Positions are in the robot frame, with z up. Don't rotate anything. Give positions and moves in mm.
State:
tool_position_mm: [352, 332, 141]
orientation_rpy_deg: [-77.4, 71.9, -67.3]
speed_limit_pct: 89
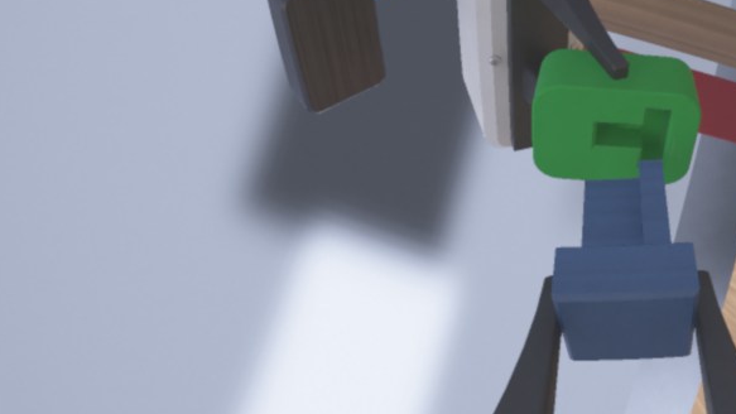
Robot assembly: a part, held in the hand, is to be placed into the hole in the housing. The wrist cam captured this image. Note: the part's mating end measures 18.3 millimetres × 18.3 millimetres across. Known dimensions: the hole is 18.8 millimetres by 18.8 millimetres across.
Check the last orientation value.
[-77.4, 71.9, -67.3]
